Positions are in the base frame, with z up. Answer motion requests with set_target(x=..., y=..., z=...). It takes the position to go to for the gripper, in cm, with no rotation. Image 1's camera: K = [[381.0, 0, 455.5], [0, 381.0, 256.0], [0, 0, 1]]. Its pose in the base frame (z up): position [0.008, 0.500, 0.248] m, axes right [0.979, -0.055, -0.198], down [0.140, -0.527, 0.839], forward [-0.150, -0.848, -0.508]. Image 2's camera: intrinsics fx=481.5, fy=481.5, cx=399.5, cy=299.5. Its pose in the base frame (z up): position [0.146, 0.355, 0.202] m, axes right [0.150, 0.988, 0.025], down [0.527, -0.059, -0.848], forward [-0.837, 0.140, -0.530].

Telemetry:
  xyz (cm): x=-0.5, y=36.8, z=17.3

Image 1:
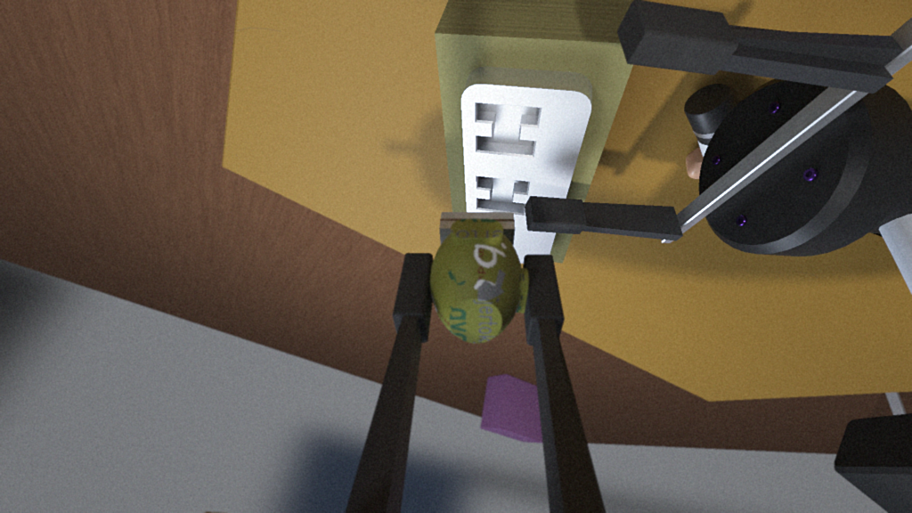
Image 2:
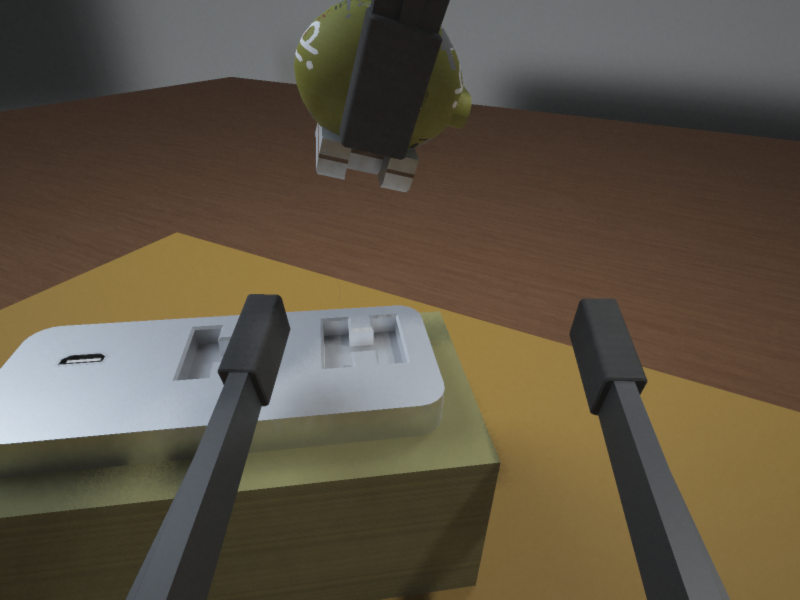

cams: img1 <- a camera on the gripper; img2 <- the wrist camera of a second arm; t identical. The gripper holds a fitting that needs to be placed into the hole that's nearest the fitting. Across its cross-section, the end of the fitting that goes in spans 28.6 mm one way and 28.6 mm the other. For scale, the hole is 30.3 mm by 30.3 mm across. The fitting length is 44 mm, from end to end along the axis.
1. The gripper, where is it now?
x=-0.5, y=36.8, z=17.3

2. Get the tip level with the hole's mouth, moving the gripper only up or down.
set_target(x=-0.5, y=36.8, z=10.5)
